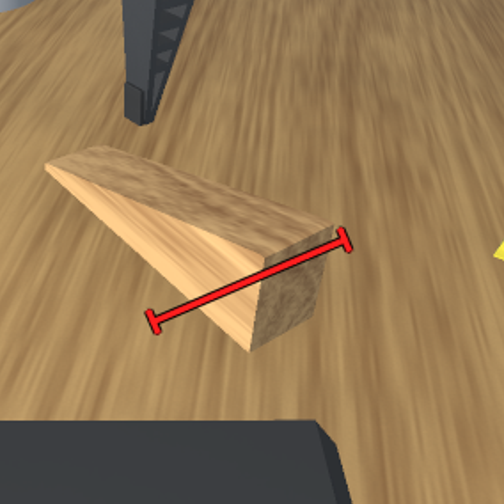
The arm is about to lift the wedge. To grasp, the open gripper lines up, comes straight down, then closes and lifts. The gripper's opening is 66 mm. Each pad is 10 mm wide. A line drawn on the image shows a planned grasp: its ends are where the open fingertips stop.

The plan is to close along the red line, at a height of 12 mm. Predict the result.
It's held firmly, and lifts cleanly.
